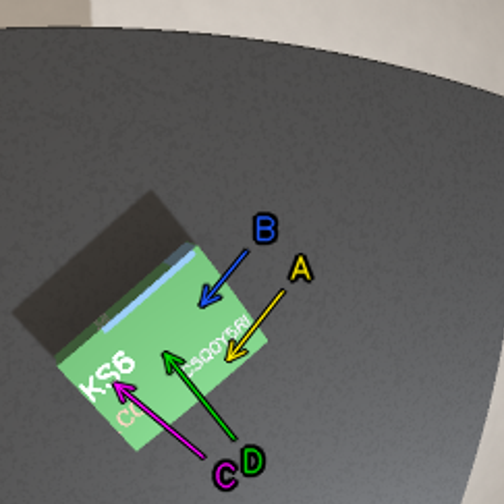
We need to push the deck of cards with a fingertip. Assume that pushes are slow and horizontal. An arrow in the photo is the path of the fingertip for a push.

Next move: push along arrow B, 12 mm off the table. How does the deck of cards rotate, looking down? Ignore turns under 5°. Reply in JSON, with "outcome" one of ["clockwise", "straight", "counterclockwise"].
{"outcome": "straight"}
